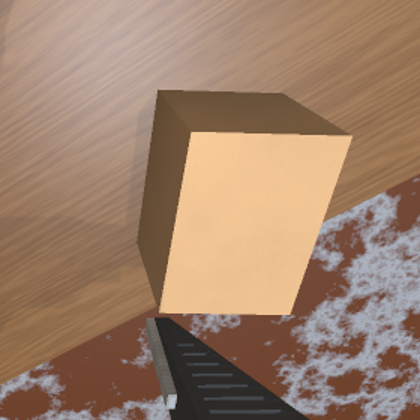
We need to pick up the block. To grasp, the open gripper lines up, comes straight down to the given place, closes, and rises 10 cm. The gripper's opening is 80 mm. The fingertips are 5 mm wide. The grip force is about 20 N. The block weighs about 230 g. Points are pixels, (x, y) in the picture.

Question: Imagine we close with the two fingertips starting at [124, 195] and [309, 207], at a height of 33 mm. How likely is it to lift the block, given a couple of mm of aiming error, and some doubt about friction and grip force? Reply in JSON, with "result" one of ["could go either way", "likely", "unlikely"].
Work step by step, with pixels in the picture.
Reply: Way in: clear.
The fingers overlap it by 27 mm from their tips.
Width at the pads: 55 mm
Once gripped, the pads press on it head-on.
Weight: about 230 g
Center of mass: [222, 200], 3 mm horizontally from the middle of where it's gripped
The pads can hold that.
Answer: {"result": "likely"}
